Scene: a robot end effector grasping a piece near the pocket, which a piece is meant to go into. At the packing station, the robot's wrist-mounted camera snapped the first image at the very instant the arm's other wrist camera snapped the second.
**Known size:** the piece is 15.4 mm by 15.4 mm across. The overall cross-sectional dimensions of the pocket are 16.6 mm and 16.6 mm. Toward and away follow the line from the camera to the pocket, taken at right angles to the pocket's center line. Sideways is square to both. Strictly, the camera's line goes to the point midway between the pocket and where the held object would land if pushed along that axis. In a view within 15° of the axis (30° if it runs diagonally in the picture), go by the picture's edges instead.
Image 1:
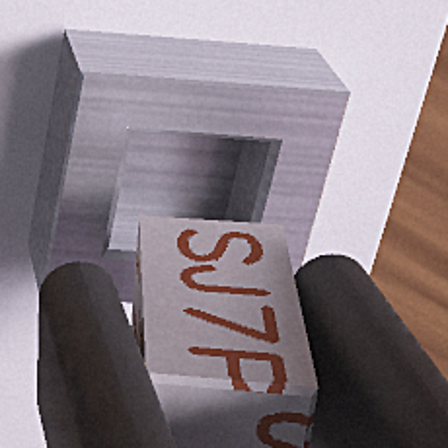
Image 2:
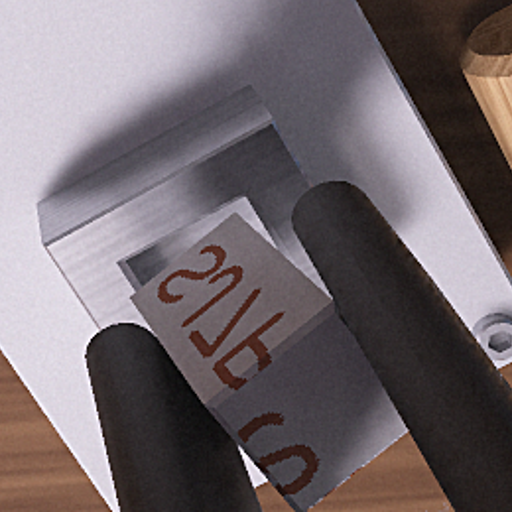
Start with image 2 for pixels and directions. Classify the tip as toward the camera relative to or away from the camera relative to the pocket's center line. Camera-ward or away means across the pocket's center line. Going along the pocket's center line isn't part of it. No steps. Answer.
toward

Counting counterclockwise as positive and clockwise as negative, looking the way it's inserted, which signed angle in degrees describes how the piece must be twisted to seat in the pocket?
-7°

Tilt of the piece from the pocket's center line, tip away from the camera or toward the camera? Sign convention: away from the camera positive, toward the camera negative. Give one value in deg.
4

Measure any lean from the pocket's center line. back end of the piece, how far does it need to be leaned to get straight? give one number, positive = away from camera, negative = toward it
+4°

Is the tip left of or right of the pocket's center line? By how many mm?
left, 0.6 mm

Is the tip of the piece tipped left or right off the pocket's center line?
left

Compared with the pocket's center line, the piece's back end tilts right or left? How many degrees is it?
right, 9°
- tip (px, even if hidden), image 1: (203, 273)
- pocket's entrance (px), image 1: (189, 200)
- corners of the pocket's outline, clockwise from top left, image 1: (133, 134), (273, 145), (243, 263), (109, 253)
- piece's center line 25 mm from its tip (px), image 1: (221, 424)
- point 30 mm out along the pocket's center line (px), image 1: (261, 358)
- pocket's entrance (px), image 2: (218, 284)
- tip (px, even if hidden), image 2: (220, 301)
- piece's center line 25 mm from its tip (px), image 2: (305, 397)
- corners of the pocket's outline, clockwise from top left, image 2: (126, 264), (247, 199), (311, 304), (192, 365)
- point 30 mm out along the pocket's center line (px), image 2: (277, 426)
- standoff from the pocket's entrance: 10.0 mm
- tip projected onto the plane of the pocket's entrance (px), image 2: (204, 260)
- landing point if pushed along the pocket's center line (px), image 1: (183, 226)

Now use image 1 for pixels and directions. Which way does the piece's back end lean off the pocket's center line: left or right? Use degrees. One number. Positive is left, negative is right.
10

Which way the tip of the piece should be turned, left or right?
It should be turned to the left.
